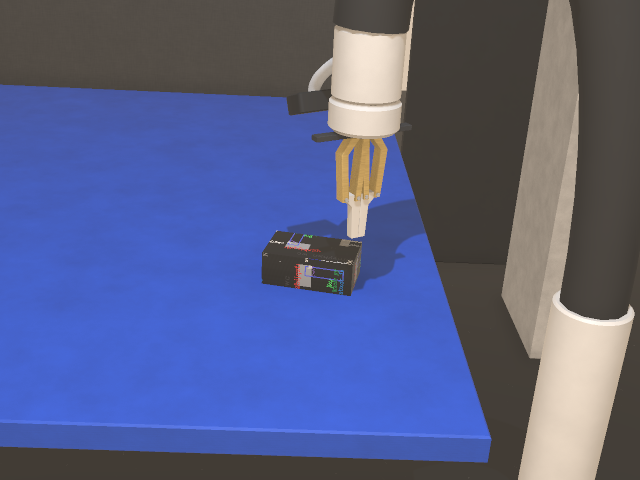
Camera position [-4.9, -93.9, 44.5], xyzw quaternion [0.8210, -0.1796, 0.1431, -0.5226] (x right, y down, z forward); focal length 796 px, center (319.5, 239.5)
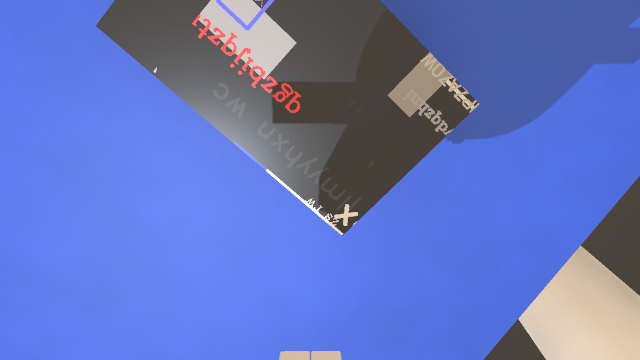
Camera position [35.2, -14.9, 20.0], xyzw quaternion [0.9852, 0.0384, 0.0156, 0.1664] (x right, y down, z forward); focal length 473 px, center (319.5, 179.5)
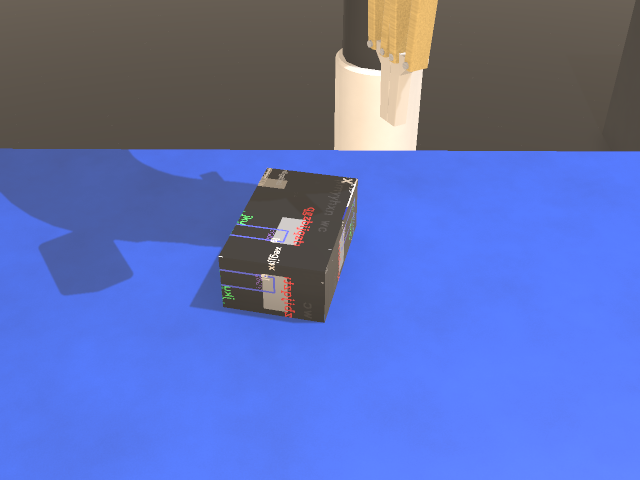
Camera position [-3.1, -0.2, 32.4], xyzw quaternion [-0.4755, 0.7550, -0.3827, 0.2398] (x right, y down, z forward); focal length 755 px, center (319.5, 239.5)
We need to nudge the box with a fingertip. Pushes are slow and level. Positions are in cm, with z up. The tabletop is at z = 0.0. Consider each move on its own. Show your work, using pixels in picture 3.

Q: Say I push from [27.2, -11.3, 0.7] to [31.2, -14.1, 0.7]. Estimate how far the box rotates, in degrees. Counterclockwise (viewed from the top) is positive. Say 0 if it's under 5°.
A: Center of mass: [293, 239]
Path: [265, 349] to [282, 296]
Looking along the push, its line passes 0.1 cm right of the center of mass.
That leaves almost no lever to turn it.
Answer: 0

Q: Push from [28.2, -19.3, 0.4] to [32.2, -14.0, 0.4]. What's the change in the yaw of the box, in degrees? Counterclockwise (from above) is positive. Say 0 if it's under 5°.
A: Center of mass: [293, 239]
Path: [376, 304] to [274, 290]
Looking along the push, its line passes 3.6 cm left of the center of mass.
Pushing on the left turns it clockwise.
Answer: -38
